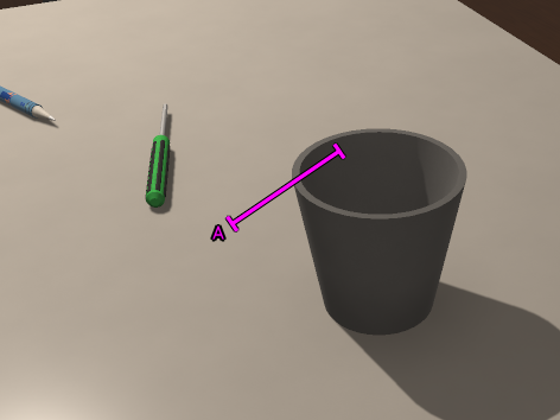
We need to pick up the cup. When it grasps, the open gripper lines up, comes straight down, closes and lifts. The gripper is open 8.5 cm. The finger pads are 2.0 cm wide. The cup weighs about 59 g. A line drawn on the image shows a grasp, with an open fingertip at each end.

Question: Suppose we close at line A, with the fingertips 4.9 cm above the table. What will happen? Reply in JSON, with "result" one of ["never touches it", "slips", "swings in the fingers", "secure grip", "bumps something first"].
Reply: {"result": "never touches it"}
